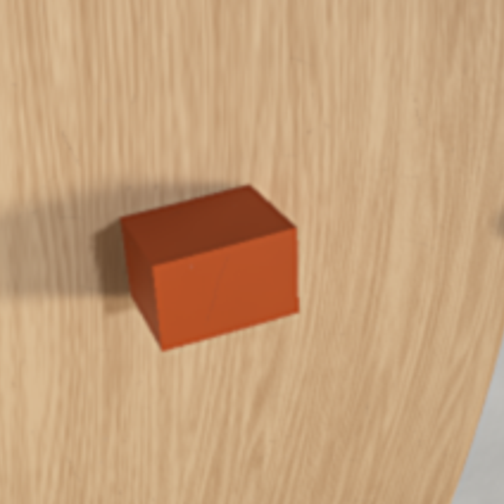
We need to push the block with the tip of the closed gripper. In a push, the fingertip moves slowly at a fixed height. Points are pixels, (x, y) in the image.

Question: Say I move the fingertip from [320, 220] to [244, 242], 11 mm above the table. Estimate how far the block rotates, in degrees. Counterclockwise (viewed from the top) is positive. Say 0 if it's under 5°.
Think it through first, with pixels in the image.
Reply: In the image, it goes mostly left.
The center of mass is at [209, 264]. Projected to the push's height, it's at [200, 252].
The push's line passes through the center of mass.
Pushing left, through the center of mass, slides it with almost no turn.
Answer: 0
